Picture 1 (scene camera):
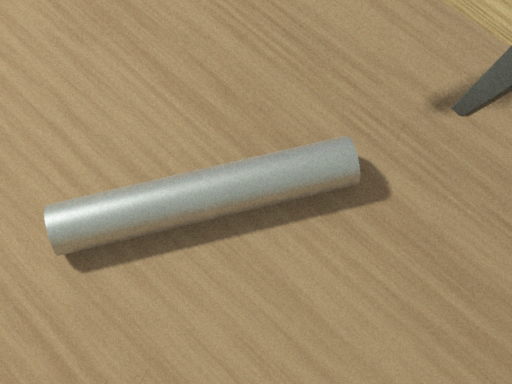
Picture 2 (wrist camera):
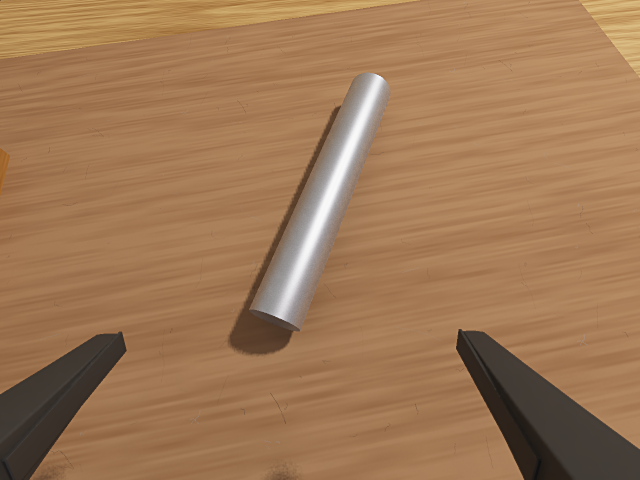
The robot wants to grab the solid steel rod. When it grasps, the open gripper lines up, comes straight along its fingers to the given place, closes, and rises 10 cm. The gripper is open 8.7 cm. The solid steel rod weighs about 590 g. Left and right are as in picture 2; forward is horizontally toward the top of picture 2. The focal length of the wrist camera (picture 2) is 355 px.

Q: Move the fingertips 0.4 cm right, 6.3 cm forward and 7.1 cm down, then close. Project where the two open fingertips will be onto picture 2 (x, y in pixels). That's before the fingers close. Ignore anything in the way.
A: (231, 236) and (399, 234)

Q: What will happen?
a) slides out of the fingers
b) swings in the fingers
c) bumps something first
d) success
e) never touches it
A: b

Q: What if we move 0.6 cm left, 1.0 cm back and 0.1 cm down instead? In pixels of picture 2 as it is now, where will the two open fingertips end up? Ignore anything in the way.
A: (96, 380) and (438, 378)

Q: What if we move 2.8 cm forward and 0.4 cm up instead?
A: (140, 237) and (445, 233)

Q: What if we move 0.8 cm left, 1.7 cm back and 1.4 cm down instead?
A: (110, 409) and (420, 408)
